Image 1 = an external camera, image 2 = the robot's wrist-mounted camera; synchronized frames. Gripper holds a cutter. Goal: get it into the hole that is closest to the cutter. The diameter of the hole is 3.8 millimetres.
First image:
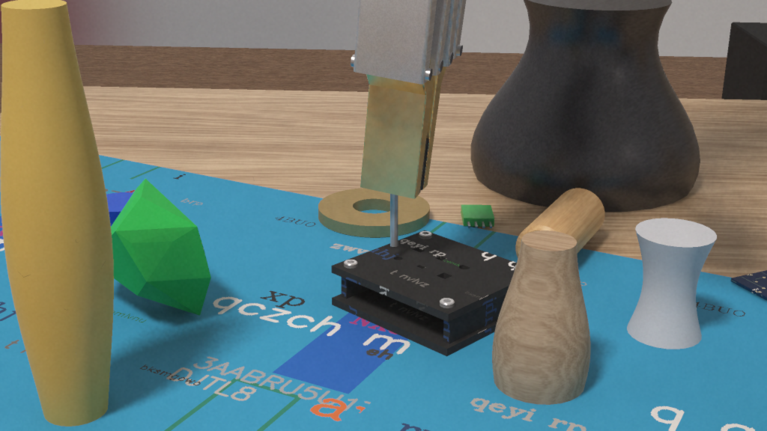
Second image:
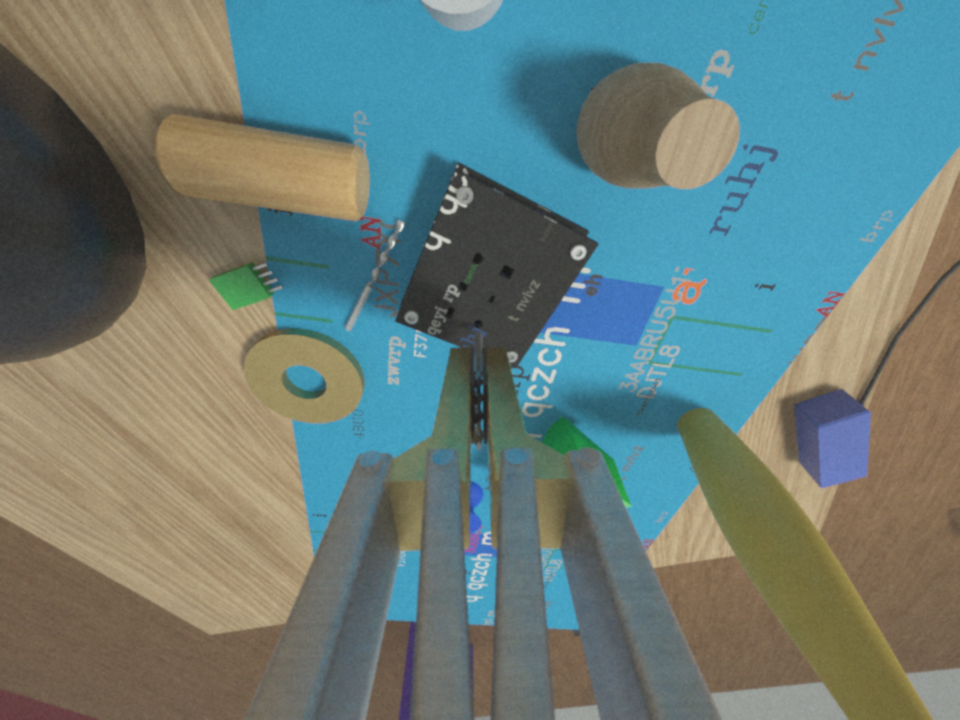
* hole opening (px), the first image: [398, 258]
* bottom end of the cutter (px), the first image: [394, 246]
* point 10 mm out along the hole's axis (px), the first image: [398, 235]
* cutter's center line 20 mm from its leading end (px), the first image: [394, 200]
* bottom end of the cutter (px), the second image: [478, 334]
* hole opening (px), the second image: [478, 324]
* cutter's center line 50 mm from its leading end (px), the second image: [478, 427]
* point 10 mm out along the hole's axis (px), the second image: [478, 337]
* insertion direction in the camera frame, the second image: [-0.01, -0.57, 0.82]
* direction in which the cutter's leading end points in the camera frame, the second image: [-0.01, -0.59, 0.81]
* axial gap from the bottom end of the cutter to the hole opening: 5.0 mm
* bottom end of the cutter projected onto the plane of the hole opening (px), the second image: [478, 328]
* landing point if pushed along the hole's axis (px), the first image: [393, 257]
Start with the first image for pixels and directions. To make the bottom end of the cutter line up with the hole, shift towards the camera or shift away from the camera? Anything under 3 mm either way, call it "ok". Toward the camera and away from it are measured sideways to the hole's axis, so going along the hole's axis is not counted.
ok
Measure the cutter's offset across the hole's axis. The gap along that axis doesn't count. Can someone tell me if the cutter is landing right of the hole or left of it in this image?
It's landing left of it.
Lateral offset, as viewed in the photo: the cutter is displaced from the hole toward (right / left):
Left
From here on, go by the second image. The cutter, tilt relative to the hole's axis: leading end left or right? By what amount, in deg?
0°
